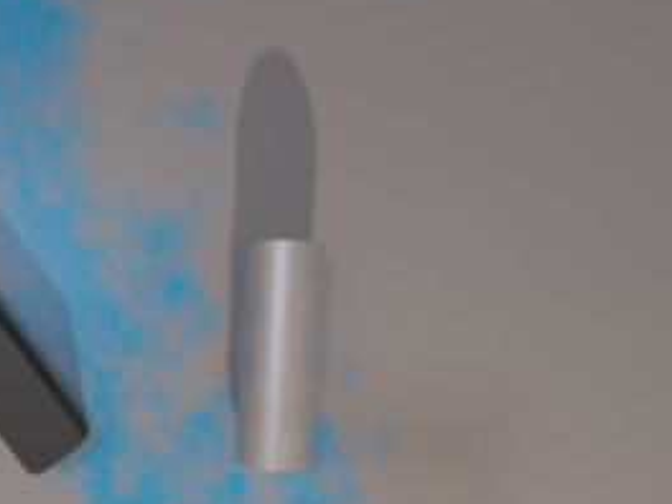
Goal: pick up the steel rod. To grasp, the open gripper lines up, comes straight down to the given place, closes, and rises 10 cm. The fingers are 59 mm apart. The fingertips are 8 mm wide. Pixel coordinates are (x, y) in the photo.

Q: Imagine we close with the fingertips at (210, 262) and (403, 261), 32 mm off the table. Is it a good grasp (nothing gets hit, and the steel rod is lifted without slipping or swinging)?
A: No
